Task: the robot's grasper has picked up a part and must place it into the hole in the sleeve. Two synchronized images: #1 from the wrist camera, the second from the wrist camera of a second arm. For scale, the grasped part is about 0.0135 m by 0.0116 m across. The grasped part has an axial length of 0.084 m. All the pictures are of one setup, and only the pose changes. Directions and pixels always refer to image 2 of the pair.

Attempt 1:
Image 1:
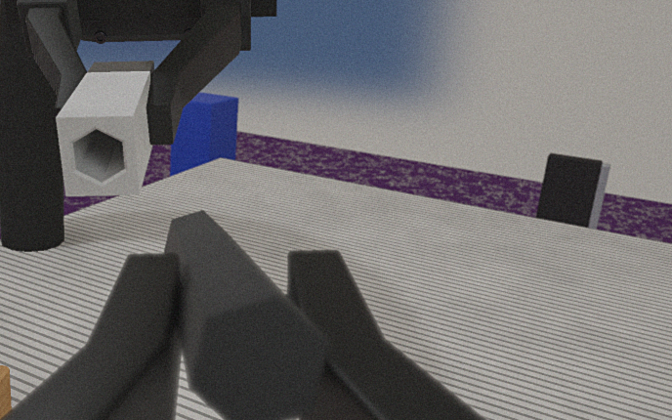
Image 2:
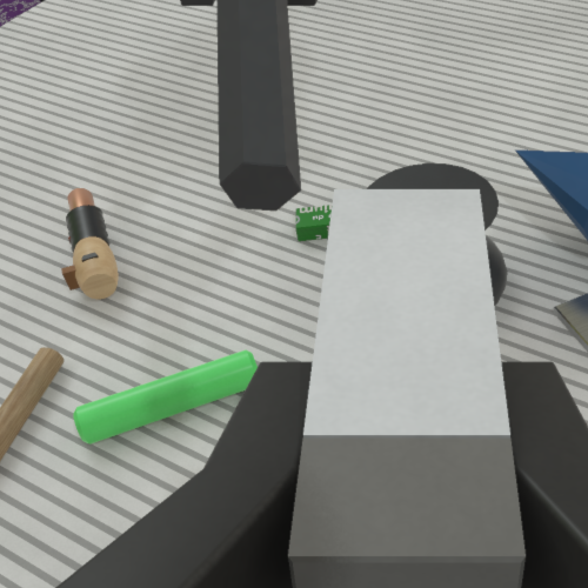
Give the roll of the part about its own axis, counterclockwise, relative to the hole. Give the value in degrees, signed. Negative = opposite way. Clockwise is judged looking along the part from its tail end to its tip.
-16

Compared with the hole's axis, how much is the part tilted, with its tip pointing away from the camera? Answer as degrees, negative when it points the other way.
18
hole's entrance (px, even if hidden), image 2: [406, 255]
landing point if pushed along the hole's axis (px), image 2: [232, 300]
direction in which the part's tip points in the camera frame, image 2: [0.12, 0.85, -0.51]

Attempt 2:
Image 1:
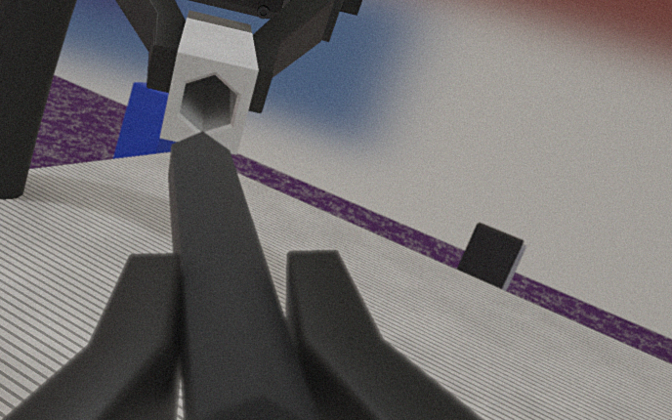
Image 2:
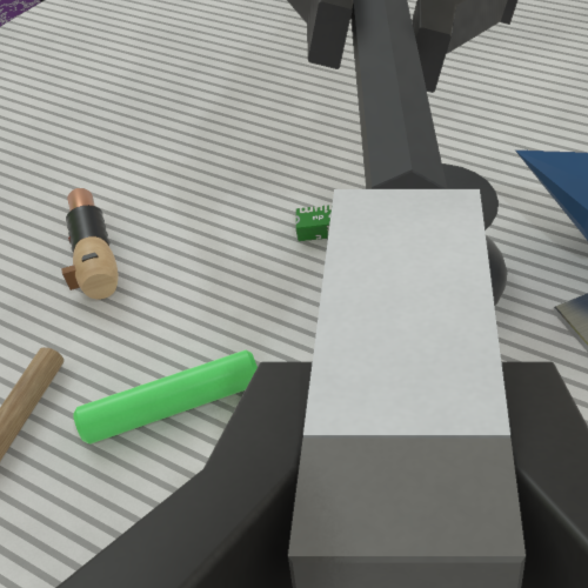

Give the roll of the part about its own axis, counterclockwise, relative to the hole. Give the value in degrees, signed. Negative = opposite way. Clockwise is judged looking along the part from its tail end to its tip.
5

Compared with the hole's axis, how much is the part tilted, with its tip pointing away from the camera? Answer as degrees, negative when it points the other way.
3
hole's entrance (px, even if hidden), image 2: [406, 255]
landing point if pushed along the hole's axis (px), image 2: [408, 290]
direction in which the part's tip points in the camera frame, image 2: [0.08, 0.68, -0.73]
